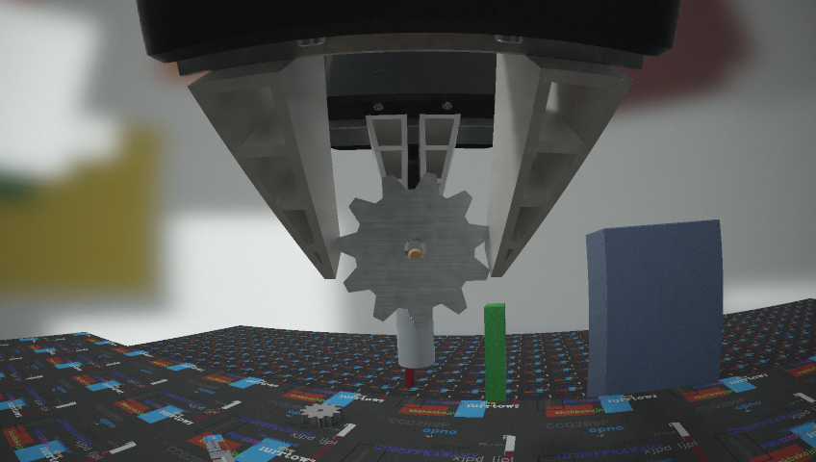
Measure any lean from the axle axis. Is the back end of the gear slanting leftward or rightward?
It slants rightward.

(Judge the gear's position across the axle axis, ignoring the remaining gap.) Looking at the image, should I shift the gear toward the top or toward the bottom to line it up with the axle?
Shift it toward the bottom of the image.

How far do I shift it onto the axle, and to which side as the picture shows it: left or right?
1.1 mm to the right
